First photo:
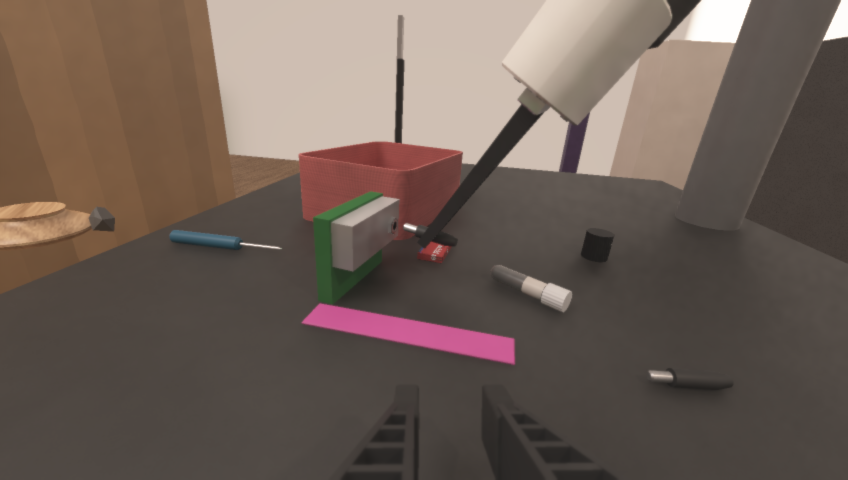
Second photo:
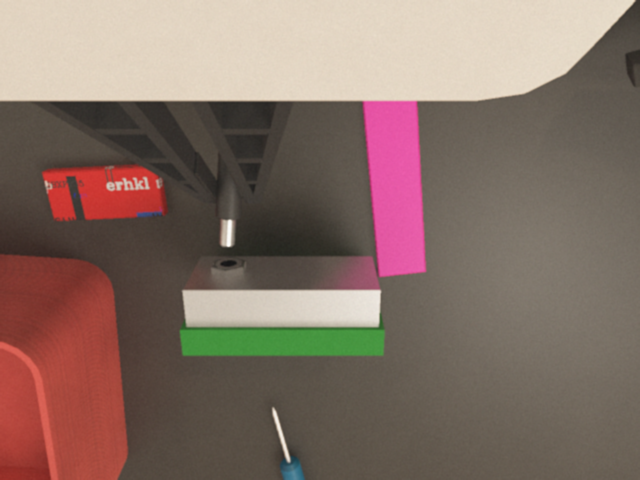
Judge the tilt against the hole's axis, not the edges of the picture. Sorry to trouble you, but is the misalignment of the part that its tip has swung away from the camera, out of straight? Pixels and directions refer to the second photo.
No
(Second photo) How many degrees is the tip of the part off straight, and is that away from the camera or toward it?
3°, toward the camera
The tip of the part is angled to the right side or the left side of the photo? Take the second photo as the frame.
It is angled to the left side.
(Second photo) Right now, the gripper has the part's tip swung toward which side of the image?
Left
